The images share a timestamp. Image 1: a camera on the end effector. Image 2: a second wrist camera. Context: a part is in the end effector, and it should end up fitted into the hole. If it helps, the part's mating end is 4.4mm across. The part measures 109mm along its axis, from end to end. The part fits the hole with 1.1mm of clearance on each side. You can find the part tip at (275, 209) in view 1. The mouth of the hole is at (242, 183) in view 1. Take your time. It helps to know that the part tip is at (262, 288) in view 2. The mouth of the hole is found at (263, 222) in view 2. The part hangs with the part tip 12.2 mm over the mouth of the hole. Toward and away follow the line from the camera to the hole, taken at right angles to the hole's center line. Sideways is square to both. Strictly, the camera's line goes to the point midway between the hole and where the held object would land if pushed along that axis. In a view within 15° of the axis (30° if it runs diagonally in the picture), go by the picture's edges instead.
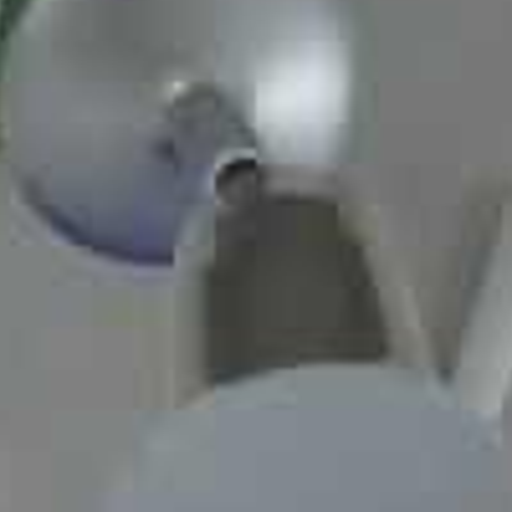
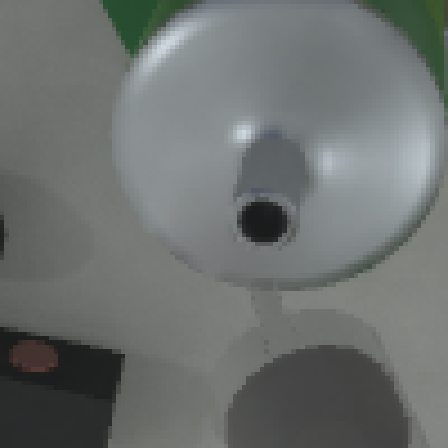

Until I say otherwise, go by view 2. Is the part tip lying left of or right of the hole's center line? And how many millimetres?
1.4 mm right

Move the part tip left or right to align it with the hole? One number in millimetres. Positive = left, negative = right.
1.4

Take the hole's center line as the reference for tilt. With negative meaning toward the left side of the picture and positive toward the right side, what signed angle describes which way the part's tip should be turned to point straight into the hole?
+18°

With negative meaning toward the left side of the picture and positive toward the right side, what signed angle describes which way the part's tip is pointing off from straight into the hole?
-18°

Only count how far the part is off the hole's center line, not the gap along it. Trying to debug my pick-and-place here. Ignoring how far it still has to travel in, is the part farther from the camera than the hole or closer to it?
Farther

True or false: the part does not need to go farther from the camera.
True
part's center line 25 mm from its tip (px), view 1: (288, 292)
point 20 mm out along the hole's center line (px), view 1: (297, 270)
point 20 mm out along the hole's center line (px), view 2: (248, 298)
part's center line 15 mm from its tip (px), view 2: (290, 361)
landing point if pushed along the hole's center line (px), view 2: (270, 242)
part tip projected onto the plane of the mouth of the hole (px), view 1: (242, 159)
